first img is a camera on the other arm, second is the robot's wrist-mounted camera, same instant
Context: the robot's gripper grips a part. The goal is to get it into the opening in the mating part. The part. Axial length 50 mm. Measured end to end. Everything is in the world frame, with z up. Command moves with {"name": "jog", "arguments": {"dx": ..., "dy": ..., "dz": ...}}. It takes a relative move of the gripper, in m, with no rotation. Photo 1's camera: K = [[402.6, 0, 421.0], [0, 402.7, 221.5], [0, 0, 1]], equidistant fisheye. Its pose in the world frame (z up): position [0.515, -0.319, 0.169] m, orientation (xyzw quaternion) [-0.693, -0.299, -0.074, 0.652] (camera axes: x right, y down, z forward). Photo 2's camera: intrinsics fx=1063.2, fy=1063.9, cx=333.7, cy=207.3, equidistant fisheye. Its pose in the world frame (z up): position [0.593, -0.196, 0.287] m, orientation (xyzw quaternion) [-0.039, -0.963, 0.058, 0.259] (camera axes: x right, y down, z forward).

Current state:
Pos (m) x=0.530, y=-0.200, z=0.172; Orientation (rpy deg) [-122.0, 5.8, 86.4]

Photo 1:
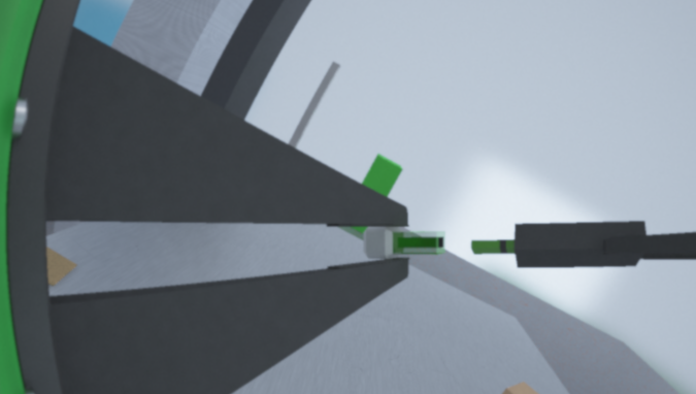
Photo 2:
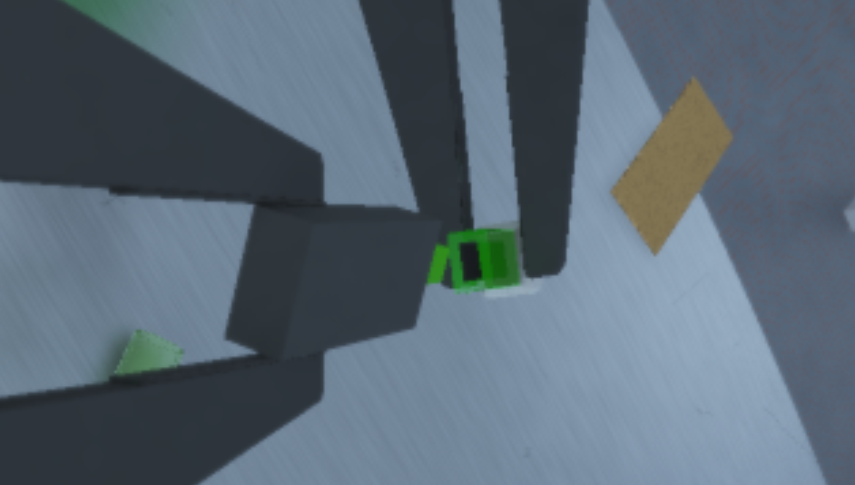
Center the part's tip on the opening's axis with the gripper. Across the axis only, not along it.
{"name": "jog", "arguments": {"dx": -0.001, "dy": 0.000, "dz": 0.001}}
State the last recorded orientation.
[-122.0, 5.8, 86.4]
